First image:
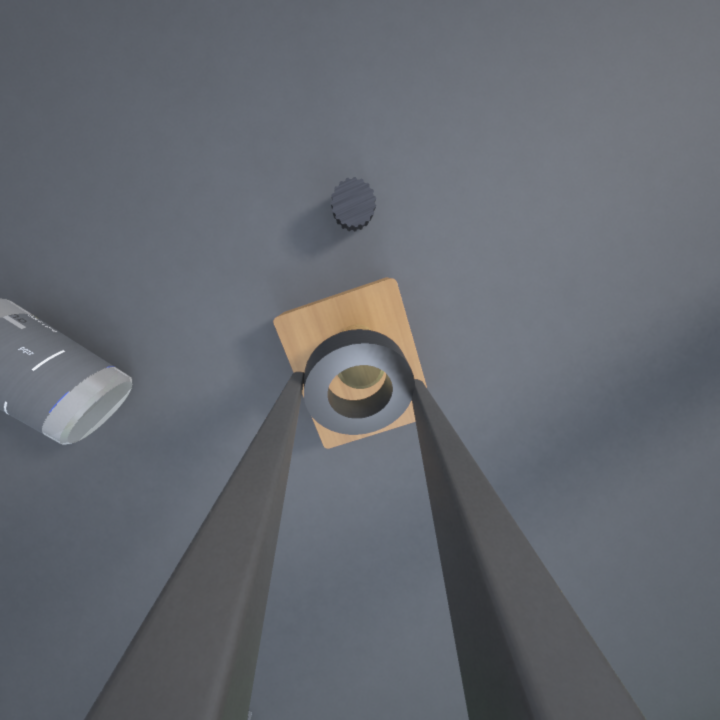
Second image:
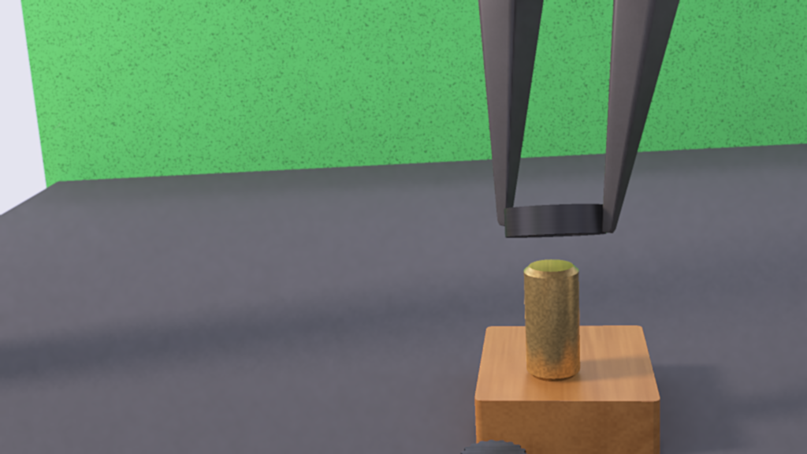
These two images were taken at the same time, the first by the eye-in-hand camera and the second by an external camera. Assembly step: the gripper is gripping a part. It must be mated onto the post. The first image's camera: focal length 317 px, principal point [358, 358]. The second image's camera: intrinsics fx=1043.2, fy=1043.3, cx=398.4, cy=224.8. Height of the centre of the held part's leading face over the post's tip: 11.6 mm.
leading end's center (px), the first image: [356, 375]
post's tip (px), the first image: [360, 366]
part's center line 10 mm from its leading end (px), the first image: [360, 392]
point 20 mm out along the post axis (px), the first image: [363, 384]
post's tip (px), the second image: [551, 265]
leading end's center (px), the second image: [555, 235]
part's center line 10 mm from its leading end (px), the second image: [554, 208]
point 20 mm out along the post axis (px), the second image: [549, 213]
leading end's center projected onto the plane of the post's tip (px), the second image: [556, 266]
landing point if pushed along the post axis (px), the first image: [355, 366]
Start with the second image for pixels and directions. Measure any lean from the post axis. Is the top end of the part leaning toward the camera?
No
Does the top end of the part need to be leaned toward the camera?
Yes
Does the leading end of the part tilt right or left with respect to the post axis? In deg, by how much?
1° right
